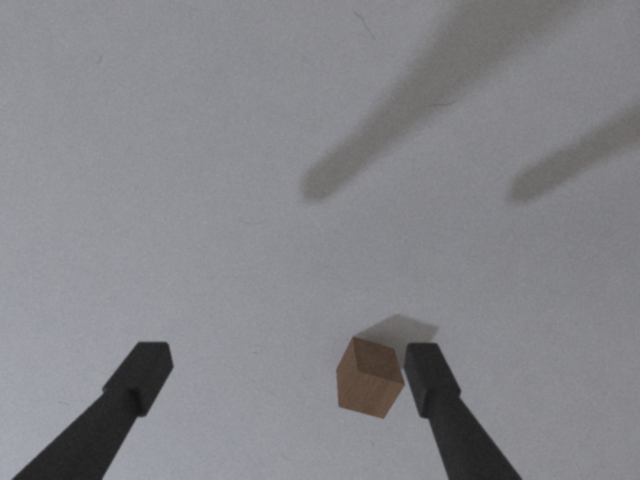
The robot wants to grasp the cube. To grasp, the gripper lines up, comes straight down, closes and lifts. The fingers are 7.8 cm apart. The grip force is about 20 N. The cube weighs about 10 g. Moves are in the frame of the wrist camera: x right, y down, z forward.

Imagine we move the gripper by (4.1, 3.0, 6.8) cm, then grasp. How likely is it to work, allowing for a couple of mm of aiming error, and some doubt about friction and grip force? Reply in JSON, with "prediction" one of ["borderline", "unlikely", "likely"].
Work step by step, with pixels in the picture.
Open fingertips: (304, 365) and (446, 366)
Their height above the table: 1.0 cm
Way in: clear.
The fingers overlap it by 1.5 cm from their tips.
Width at the pads: 2.9 cm
Once gripped, the pads press on it about 10° from head-on.
Weight: about 10 g
Center of mass: (367, 376), 0.5 cm horizontally from the middle of where it's gripped
The pads can hold that.
Answer: {"prediction": "likely"}

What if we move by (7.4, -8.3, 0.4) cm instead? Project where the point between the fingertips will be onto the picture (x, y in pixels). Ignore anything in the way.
(501, 113)
